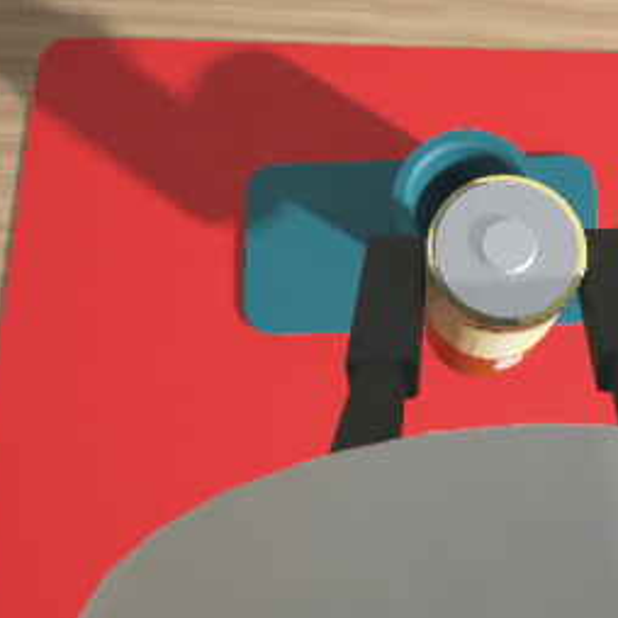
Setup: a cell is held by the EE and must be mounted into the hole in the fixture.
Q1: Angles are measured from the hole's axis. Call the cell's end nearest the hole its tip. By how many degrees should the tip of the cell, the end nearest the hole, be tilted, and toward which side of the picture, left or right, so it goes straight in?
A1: 3° to the right
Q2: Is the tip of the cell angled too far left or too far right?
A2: Too far left
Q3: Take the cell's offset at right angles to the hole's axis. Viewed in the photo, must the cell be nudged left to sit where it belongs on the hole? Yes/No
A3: Yes
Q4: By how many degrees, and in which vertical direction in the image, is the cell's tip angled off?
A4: 7° down
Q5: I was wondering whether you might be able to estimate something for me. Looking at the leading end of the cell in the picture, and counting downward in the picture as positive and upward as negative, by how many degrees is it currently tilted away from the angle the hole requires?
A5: +7°
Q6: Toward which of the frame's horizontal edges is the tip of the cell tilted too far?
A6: Toward the bottom edge
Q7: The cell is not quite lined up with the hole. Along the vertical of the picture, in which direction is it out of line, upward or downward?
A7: Downward
